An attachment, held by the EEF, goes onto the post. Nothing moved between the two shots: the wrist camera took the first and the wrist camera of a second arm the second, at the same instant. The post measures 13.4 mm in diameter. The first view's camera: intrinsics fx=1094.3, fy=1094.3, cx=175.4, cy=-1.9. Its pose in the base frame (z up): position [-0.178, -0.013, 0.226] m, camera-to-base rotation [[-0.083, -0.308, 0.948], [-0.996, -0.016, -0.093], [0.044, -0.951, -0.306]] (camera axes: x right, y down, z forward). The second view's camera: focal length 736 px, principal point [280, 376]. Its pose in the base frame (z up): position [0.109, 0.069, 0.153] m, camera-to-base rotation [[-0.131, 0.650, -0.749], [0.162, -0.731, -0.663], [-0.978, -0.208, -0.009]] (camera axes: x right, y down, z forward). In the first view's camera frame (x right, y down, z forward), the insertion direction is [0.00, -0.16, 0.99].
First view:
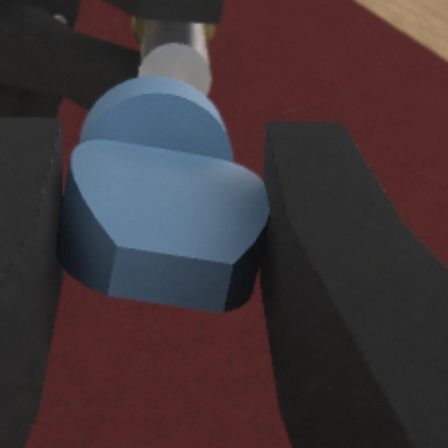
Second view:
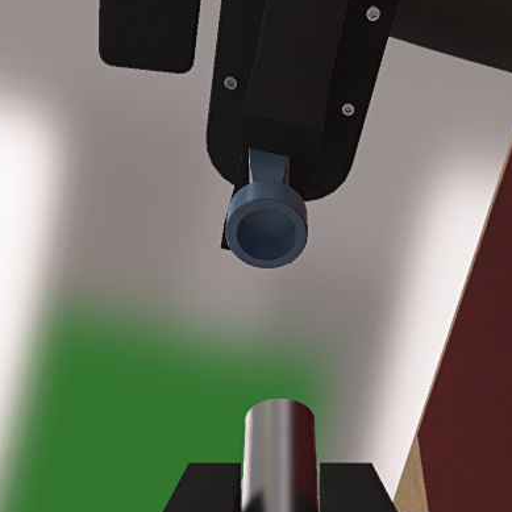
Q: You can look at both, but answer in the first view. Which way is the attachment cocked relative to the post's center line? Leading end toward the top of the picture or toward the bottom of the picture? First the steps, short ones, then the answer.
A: Leading end at [153, 146]
30 mm back along its center line: [165, 237]
If it were straight, that would be at [148, 229]
The difference has a component of 8.2 px toward the bottom of the picture
At about 8.85 px/mm, that's 8.2 / 8.85 = 0.9 mm
Its tail end leans asin(0.9 / 30) = 2° that way, so its leading end points toward the top of the picture
Answer: up

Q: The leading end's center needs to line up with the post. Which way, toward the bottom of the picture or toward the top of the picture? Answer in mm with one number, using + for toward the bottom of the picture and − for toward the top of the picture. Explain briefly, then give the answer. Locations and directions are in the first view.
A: Leading end at [153, 146], post at [174, 78]
Gap along the axis ≈ 54.7 mm
Pushed straight on, it lands at [158, 58]
Its miss has a component of 20.9 px toward the top of the picture
Scale that way ≈ 5.3 px/mm
Offset = 20.9 / 5.3 = 3.9 mm
Answer: 3.9

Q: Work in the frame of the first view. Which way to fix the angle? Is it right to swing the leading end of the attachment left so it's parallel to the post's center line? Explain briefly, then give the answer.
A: Leading end at [153, 146]
30 mm back along its center line: [165, 237]
If it were straight, that would be at [148, 229]
The difference has a component of 16.3 px right
At about 9.3 px/mm, that's 16.3 / 9.3 = 1.8 mm
Its tail end leans asin(1.8 / 30) = 3° that way, so its leading end points left
Answer: no

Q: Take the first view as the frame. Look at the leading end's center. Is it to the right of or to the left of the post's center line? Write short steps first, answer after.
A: Leading end at [153, 146], post at [174, 78]
Gap along the axis ≈ 54.7 mm
Pushed straight on, it lands at [158, 58]
Its miss has a component of 16.3 px left
Scale that way ≈ 5.43 px/mm
Offset = 16.3 / 5.43 = 3.0 mm
Answer: left

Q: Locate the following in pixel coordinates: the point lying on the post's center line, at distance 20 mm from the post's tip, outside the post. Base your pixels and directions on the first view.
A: [174, 107]

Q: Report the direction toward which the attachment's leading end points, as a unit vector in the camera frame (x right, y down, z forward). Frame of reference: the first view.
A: [-0.06, -0.19, 0.98]

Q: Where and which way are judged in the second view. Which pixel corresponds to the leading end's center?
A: [266, 235]

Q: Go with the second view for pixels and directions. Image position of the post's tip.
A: [280, 421]

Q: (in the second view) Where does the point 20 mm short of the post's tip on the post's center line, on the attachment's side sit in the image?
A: [280, 348]

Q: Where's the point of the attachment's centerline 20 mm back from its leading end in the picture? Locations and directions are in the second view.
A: [269, 193]

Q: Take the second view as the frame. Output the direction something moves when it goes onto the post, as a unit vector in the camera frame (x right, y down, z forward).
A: [0.00, 0.73, -0.68]

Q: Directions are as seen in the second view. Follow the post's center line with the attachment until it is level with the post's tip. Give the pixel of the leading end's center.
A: [262, 408]

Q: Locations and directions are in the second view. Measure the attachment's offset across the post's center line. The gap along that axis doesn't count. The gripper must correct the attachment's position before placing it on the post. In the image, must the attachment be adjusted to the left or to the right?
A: To the right

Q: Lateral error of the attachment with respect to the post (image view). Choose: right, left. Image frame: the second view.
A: Left

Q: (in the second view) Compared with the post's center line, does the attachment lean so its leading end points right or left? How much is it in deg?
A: 1 degree left
